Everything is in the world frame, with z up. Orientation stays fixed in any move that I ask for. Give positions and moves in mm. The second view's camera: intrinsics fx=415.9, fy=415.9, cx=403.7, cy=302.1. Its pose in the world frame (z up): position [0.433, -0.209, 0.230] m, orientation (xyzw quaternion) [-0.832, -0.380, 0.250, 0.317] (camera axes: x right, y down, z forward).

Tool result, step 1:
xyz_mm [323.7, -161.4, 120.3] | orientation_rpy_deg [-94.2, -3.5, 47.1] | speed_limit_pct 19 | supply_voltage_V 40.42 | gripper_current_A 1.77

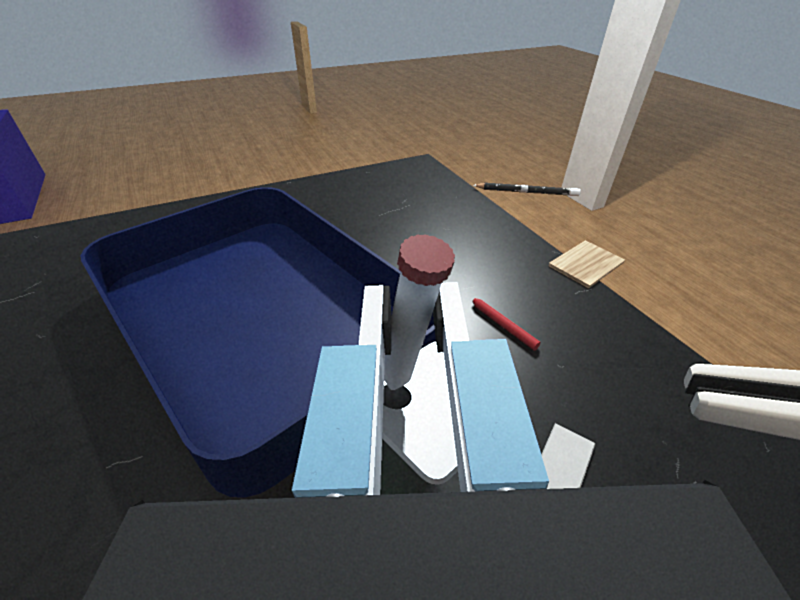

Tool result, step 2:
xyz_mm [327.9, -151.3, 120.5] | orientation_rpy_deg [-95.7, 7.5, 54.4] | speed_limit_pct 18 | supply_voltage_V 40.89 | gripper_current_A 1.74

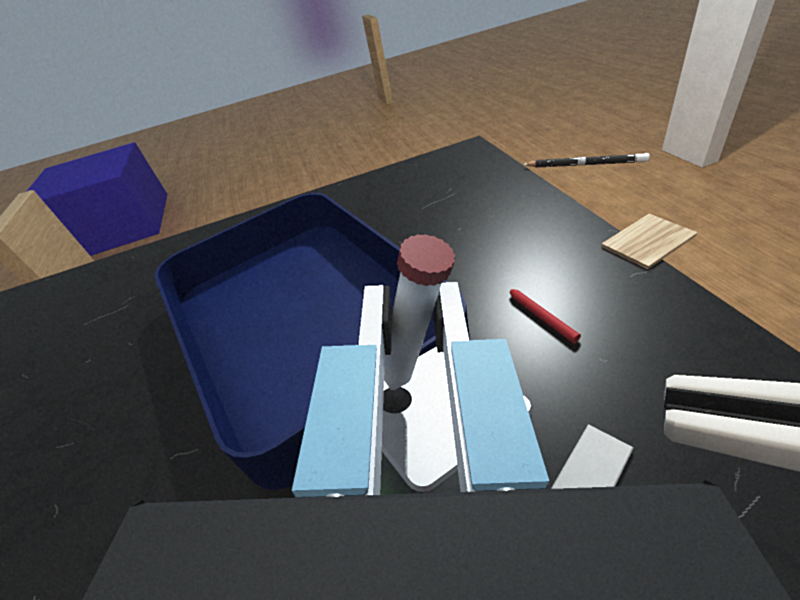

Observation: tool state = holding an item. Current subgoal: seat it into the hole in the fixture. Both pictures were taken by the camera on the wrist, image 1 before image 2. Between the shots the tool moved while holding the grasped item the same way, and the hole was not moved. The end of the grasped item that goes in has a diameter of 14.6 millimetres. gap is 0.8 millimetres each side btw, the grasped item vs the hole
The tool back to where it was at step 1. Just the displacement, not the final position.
[-4.2, -10.1, -0.2]
